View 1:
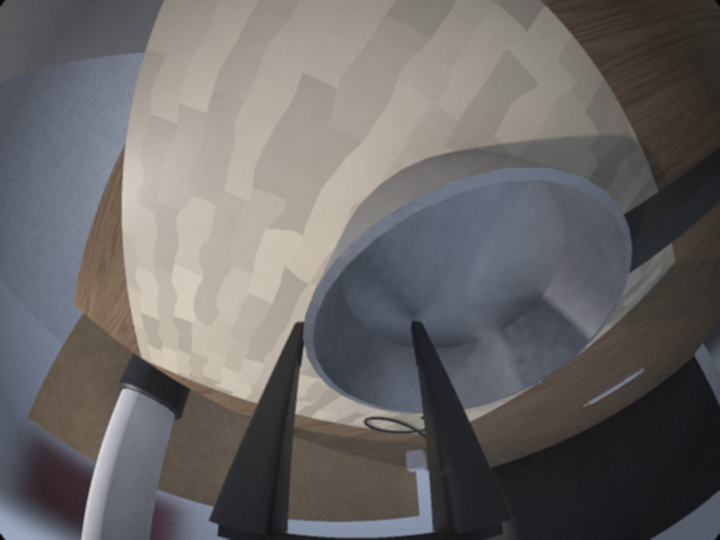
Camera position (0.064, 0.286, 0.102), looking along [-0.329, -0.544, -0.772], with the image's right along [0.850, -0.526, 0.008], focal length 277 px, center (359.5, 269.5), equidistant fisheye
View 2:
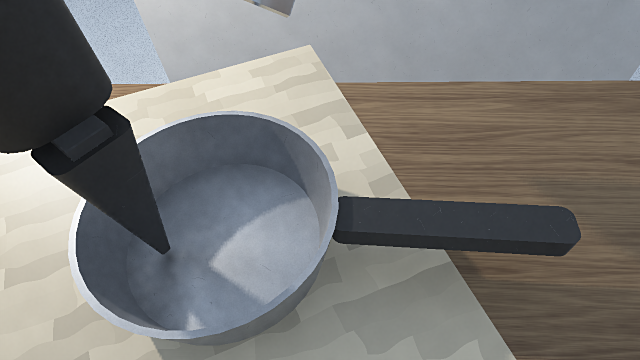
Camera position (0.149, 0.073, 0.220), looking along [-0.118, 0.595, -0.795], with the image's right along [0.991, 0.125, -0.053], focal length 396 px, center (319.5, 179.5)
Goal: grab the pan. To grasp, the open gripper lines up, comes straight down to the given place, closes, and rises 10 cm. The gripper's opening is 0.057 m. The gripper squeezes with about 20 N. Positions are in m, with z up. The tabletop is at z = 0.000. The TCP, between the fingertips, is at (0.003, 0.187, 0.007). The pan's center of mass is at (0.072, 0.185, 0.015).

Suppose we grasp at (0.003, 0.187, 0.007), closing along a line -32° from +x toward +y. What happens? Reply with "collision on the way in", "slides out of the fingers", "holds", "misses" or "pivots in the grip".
pivots in the grip
